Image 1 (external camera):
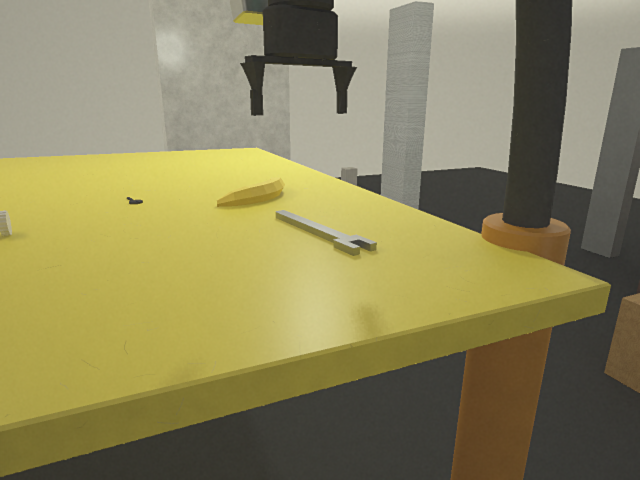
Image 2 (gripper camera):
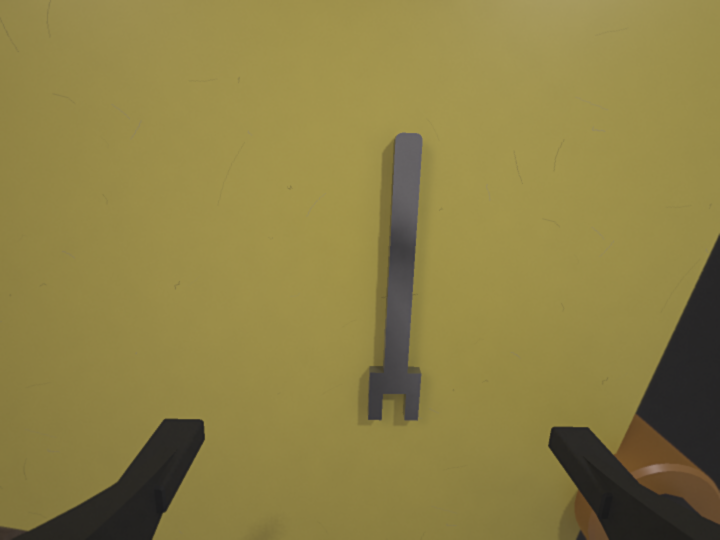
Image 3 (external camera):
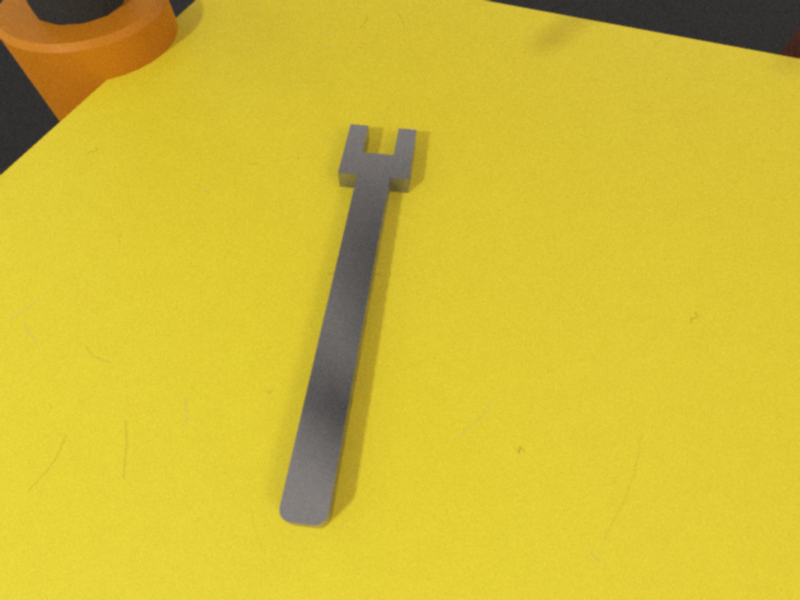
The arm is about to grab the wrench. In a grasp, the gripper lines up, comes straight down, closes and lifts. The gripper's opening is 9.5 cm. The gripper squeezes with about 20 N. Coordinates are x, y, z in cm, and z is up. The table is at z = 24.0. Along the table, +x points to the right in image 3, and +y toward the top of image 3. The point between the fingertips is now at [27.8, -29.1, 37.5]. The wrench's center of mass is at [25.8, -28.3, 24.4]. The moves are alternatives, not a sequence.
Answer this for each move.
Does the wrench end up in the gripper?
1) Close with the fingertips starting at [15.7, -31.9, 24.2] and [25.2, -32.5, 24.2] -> No
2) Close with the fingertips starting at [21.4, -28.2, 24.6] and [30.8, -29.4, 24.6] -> Yes
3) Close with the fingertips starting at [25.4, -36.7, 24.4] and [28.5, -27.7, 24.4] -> No
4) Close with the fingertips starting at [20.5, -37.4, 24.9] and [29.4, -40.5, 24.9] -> No
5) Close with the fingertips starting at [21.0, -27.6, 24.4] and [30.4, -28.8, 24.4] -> Yes
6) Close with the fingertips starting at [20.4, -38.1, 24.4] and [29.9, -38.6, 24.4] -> No
